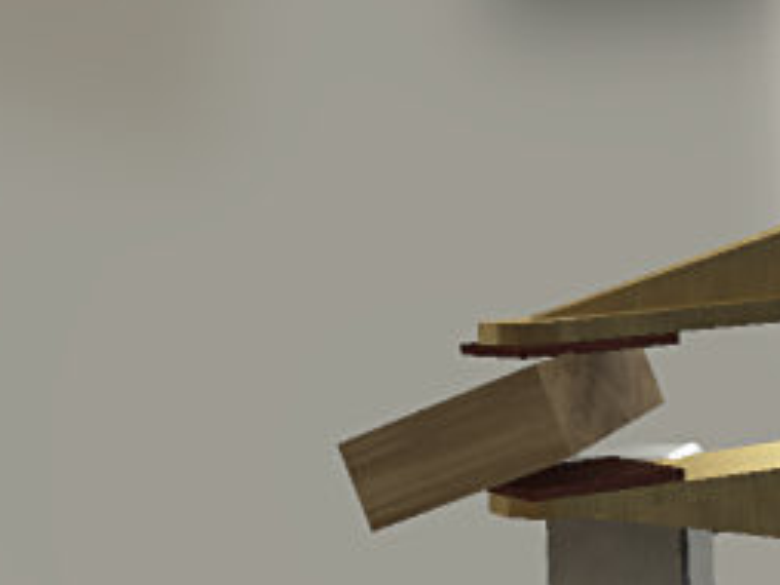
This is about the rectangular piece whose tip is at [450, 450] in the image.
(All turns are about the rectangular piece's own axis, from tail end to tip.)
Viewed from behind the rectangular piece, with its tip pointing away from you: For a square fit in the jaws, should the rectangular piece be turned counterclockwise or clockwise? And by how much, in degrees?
19.3° counterclockwise
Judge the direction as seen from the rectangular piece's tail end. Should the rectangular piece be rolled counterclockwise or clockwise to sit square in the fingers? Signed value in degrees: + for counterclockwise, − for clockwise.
19.3
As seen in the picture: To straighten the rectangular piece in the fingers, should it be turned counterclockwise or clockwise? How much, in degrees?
19.3° clockwise
